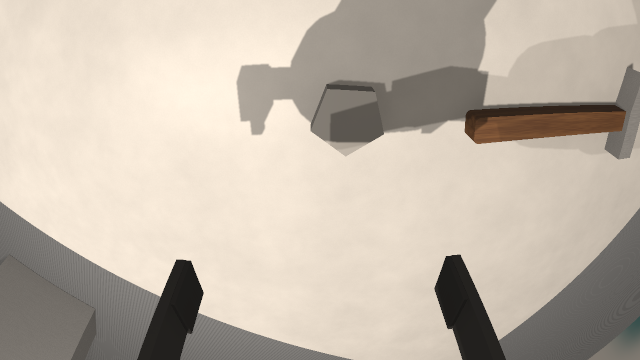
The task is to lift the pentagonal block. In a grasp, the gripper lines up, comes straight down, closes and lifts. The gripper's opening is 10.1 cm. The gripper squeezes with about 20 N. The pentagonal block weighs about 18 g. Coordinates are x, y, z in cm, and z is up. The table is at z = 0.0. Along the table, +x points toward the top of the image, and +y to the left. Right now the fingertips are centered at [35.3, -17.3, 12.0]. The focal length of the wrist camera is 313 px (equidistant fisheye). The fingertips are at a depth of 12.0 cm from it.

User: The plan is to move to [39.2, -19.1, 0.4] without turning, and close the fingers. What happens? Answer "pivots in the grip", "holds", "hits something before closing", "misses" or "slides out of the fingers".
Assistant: holds

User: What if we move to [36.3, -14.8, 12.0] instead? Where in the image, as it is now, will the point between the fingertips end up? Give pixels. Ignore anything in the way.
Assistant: [253, 262]

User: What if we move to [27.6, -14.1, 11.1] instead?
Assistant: [264, 349]

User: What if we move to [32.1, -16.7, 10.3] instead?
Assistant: [306, 296]

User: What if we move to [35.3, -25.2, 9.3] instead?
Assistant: [473, 229]

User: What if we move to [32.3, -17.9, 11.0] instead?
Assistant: [330, 304]

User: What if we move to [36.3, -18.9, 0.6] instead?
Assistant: [339, 139]

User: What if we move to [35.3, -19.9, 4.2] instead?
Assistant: [360, 178]

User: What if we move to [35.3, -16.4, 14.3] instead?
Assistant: [293, 330]
